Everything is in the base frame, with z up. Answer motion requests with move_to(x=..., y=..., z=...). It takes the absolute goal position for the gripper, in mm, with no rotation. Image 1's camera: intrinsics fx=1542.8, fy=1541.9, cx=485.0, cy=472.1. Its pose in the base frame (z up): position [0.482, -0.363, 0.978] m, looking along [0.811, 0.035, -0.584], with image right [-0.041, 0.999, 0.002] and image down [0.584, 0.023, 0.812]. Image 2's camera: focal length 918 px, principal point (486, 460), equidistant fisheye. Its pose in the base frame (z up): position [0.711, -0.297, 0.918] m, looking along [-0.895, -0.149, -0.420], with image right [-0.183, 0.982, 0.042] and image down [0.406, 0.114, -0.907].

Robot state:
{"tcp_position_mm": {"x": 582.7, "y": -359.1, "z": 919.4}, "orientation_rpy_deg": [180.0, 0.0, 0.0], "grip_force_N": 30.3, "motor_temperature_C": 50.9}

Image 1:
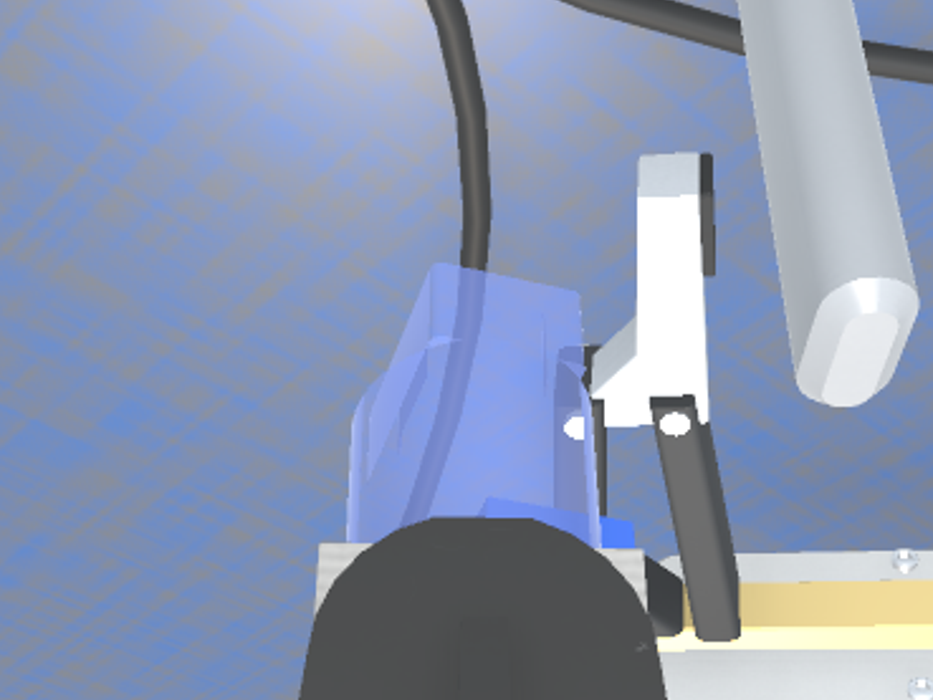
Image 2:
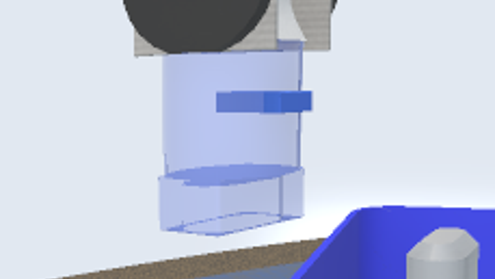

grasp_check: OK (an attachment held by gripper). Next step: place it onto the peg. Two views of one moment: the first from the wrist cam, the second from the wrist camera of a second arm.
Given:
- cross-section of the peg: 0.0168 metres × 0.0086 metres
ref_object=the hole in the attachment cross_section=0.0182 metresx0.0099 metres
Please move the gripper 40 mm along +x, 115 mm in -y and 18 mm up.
move_to(x=622.7, y=-474.1, z=937.4)
